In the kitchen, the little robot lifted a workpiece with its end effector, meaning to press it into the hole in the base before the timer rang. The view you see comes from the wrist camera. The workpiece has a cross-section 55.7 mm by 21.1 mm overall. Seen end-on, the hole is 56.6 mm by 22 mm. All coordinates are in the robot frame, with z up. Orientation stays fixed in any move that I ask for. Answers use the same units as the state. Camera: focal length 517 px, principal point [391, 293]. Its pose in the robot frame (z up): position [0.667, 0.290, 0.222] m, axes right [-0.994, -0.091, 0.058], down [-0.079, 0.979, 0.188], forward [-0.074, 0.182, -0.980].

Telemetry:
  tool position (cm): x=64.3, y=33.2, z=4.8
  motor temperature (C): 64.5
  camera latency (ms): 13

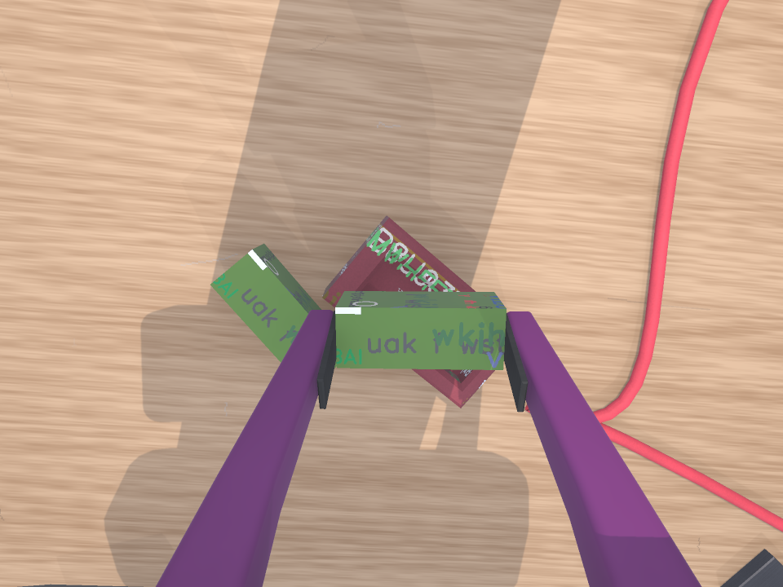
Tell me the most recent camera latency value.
13 ms
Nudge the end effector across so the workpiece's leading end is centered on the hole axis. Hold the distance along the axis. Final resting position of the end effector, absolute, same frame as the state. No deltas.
x=63.8, y=33.6, z=4.8
